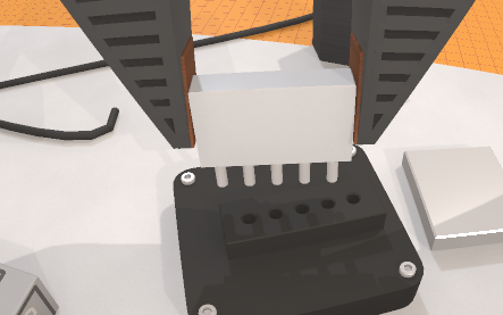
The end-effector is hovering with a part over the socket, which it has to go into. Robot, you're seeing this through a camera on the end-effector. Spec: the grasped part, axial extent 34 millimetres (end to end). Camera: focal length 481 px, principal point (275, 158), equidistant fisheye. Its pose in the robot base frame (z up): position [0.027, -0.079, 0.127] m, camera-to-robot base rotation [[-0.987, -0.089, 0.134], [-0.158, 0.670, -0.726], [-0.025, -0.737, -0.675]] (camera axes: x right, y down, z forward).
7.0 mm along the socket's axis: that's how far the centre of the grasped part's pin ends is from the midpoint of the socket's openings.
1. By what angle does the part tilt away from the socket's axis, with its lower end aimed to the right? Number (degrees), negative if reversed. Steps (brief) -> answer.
Lower end at (277, 181)
30 mm back along its center line: (272, 93)
If it were straight, that would be at (274, 96)
The difference has a component of 2.2 px to the left
At about 3.97 px/mm, that's 2.2 / 3.97 = 0.6 mm
Its top leans asin(0.6 / 30) = 1° that way, so its lower end points to the right
Final answer: 1
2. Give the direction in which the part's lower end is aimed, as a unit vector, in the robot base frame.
[-0.03, 0.05, -1.00]
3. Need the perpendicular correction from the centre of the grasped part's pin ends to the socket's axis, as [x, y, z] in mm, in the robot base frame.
[-7.8, 3.1, 0.0]
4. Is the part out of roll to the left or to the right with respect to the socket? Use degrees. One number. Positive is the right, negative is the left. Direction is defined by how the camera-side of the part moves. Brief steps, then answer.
Across its lower end, its midline runs from (217, 183) to (337, 178)
Matched to the socket, that would run from (218, 192) to (334, 170)
So it's rolled about 12° to the left
Final answer: -12
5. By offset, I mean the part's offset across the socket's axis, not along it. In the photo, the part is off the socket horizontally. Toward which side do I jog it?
The right side
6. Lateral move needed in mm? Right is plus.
7.2 mm
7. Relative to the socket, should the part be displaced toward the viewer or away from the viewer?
Toward the viewer
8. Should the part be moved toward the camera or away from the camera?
toward the camera
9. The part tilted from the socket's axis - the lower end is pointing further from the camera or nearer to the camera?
nearer
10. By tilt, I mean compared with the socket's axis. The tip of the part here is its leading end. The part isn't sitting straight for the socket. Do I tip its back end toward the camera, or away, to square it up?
Toward
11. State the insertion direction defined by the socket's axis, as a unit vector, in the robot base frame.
[0.00, 0.00, -1.00]
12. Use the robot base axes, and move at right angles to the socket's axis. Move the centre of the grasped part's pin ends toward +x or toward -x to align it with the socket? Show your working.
Move to the right ≈ 7.2 mm, along [-0.99, -0.14, 0.00]
Move further from the camera ≈ -4.2 mm, along [0.14, -0.99, 0.00]
x: 7.2 × -0.99 + -4.2 × 0.14 = -7.7 mm
Final answer: -x
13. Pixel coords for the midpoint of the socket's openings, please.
(302, 208)
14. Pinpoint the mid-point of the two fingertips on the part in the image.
(273, 132)
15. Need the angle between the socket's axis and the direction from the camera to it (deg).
42
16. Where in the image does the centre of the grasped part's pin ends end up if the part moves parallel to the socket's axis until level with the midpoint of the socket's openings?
(277, 197)
